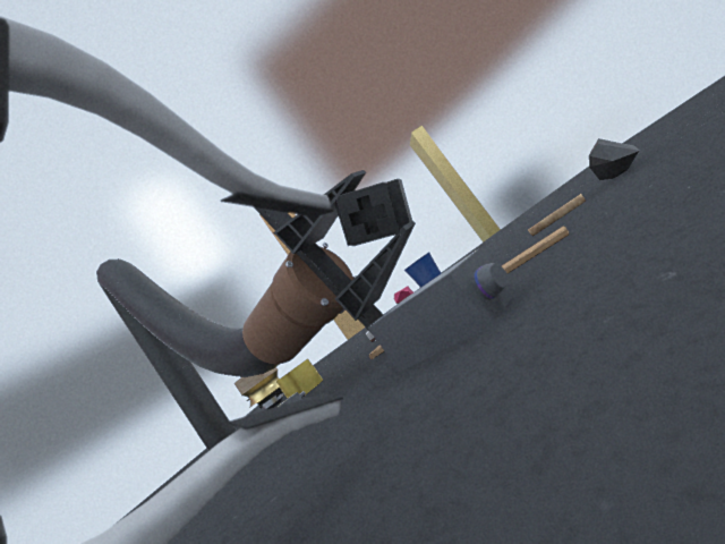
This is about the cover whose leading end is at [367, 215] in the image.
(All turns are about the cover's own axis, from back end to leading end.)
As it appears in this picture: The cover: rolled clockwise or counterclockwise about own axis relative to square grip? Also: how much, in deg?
29° clockwise
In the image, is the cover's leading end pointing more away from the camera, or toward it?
Toward
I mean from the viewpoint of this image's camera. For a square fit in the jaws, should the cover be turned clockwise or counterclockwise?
Counterclockwise
